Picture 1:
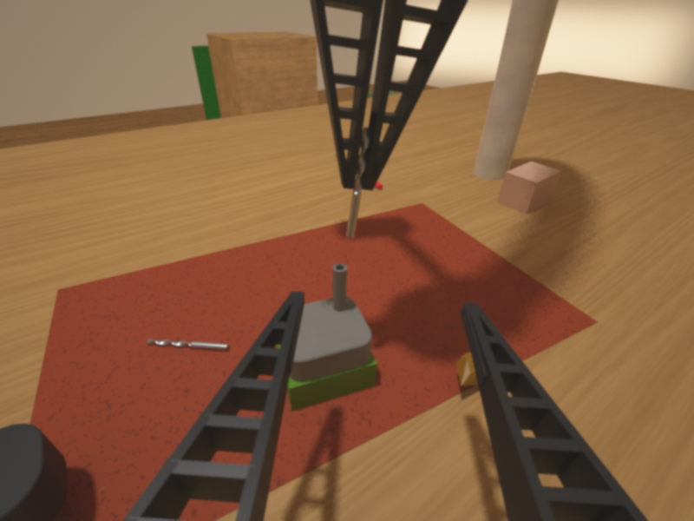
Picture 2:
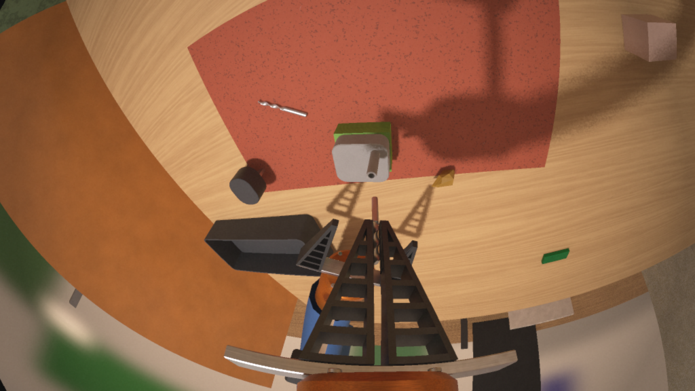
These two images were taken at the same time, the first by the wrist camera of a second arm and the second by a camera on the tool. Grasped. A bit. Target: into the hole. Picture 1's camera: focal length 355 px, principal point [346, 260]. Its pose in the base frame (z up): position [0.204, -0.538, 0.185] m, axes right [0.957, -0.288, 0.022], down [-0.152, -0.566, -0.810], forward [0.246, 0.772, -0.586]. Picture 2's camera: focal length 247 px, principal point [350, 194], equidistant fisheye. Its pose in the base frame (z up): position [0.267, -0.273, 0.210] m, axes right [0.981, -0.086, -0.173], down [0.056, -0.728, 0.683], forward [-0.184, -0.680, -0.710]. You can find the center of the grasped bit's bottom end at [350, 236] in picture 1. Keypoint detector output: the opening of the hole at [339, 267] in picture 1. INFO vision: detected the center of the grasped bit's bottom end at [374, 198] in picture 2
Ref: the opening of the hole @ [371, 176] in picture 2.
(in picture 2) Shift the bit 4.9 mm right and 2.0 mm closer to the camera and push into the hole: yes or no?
No. That move goes the wrong way. Swing the bit's tail end 7 deg left and 5 deg farther from the camera, pivoting on its leading end. Move the bit 4.9 mm left and 2.0 mm closer to the camera. Then slide it straight in.
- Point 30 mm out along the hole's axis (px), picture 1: [340, 219]
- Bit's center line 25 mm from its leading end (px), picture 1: [357, 189]
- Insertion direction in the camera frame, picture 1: [-0.02, 0.81, 0.59]
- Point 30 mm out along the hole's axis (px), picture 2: [366, 204]
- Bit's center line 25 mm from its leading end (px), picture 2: [375, 224]
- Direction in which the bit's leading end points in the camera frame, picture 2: [0.05, -0.64, 0.77]
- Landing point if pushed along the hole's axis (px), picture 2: [377, 179]
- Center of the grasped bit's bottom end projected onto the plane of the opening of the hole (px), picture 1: [349, 268]
